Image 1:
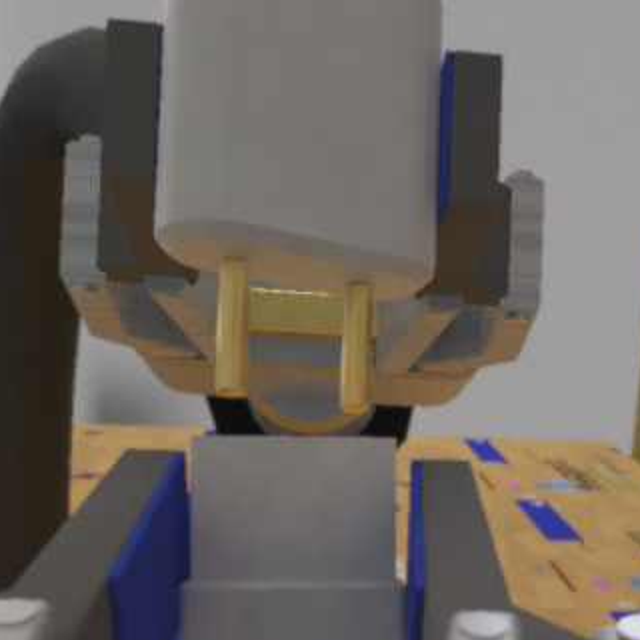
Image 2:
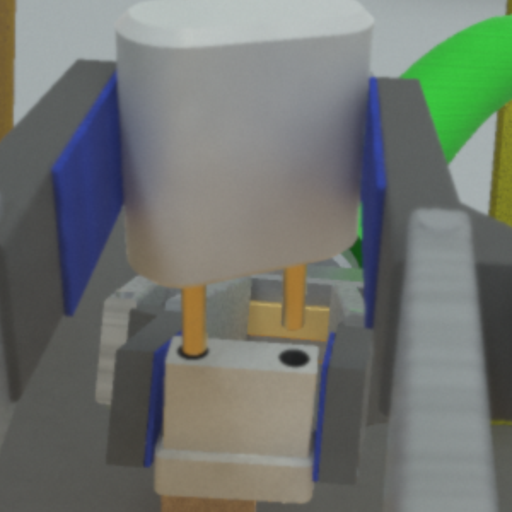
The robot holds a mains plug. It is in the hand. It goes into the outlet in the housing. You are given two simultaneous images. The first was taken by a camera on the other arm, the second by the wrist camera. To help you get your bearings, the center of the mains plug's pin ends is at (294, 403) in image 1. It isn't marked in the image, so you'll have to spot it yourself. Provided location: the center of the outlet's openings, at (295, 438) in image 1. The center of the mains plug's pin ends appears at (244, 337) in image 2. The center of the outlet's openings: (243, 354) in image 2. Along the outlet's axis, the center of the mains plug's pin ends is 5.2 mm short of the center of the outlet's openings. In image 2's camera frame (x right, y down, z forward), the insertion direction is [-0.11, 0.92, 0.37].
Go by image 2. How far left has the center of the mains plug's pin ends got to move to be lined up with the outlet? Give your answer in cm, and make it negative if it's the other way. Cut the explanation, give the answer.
0.00
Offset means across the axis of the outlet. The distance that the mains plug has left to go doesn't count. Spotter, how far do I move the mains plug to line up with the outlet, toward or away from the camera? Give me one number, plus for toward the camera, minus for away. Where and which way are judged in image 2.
-1.9 mm
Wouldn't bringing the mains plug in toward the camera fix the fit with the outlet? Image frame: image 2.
No
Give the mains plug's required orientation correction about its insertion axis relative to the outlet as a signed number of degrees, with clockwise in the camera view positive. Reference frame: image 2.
25°
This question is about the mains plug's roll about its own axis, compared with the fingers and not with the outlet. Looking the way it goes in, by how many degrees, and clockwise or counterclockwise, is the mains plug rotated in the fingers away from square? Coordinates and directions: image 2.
It's rotated 25° counterclockwise away from square.
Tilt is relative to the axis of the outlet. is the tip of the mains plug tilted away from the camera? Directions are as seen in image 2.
yes
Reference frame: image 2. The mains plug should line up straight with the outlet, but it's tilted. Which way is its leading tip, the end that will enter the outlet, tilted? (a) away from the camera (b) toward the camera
a
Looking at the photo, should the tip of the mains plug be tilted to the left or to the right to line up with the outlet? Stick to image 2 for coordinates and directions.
To the left.
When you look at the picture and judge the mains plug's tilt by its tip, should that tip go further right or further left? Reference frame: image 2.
The tip should go further left.
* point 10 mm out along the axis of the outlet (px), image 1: (295, 367)
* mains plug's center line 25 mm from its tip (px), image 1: (301, 228)
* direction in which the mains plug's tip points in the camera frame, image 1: [-0.03, 1.00, -0.04]
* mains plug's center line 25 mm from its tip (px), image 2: (246, 219)
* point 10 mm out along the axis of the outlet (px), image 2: (246, 308)
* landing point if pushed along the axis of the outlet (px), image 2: (243, 360)
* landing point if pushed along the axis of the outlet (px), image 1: (294, 439)
